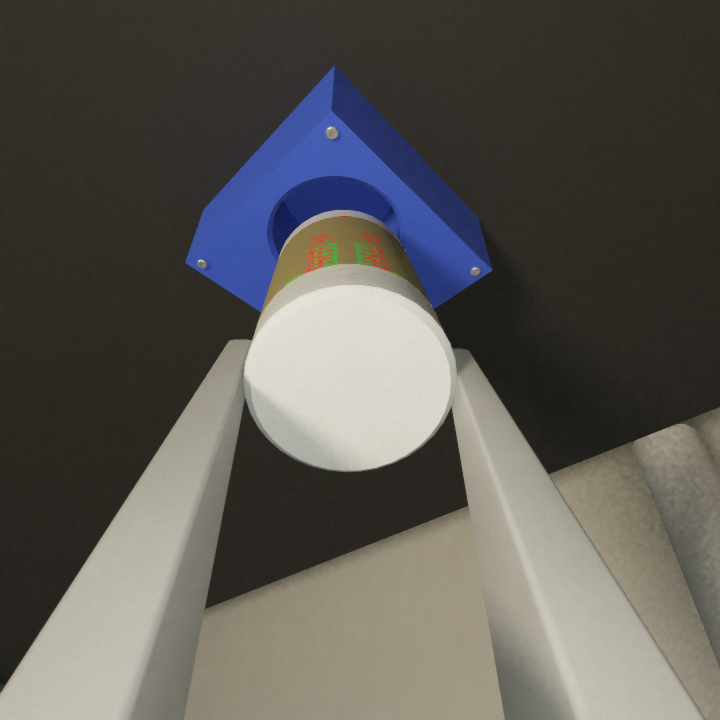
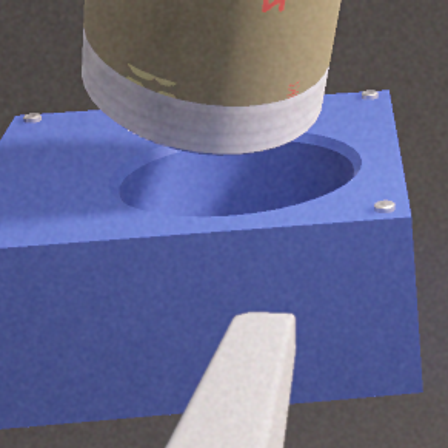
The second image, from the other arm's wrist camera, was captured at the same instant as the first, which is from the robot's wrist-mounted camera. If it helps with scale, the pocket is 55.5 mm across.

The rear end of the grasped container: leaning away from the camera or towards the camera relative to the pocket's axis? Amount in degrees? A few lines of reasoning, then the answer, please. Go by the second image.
If it were straight, the grasped container would be seen about 74° from end-on
It's seen about 56° from end-on
Its rear end leans 74 - 56 = 18° towards the camera, so its leading end points away from the camera
Final answer: 18 degrees towards
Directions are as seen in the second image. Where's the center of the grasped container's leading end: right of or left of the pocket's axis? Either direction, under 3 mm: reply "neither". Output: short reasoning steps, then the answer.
Leading end at (203, 89), pocket at (236, 170)
Gap along the axis ≈ 19.8 mm
Pushed straight in, it lands at (214, 171)
Its miss has a component of 21.9 px left
Scale that way ≈ 4.27 px/mm
Offset = 21.9 / 4.27 = 5.1 mm
Final answer: Left
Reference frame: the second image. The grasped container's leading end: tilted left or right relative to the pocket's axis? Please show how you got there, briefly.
Leading end at (203, 89)
10 mm back along its center line: (208, 52)
If it were straight, that would be at (198, 46)
The difference has a component of 9.1 px right
At about 4.48 px/mm, that's 9.1 / 4.48 = 2.0 mm
Its rear end leans asin(2.0 / 10) = 12° that way, so its leading end points left
Final answer: Left
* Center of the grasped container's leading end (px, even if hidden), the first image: (343, 275)
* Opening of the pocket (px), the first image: (336, 239)
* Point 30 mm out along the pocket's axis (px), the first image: (334, 284)
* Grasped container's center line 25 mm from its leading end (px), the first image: (344, 296)
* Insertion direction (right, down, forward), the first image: [-0.01, -0.74, 0.67]
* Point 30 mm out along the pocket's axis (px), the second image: (220, 44)
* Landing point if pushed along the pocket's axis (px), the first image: (344, 247)
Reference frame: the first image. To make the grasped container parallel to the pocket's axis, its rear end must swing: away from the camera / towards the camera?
Away
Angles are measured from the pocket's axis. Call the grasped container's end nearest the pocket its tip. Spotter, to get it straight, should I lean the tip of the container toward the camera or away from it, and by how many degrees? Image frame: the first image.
Toward the camera, 22°
